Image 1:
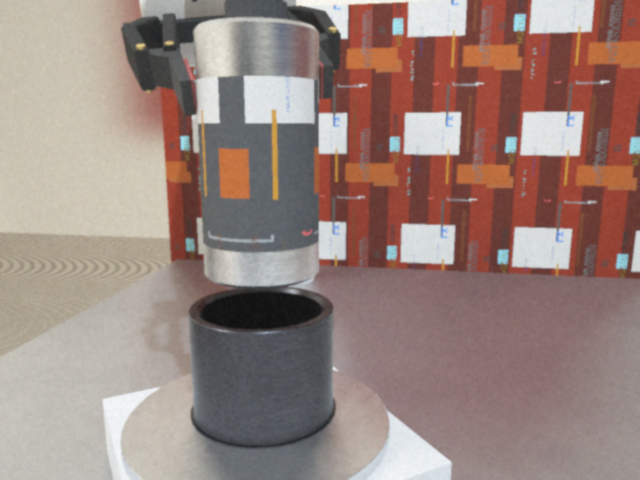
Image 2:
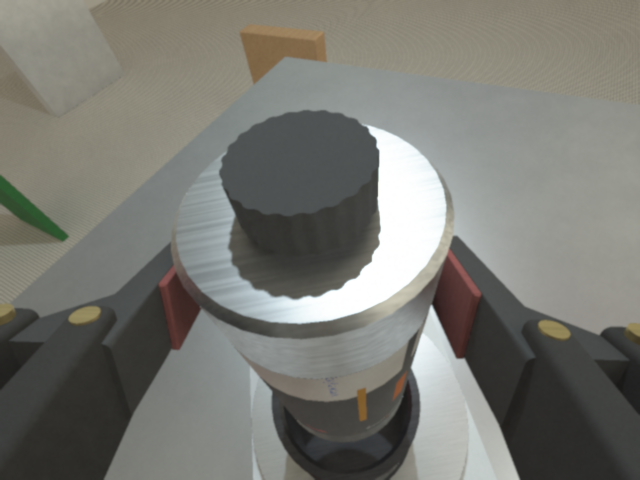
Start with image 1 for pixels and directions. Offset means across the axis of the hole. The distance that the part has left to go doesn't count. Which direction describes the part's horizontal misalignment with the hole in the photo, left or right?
Right
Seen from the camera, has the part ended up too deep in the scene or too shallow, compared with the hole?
Too shallow
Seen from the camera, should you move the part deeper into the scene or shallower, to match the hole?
Deeper
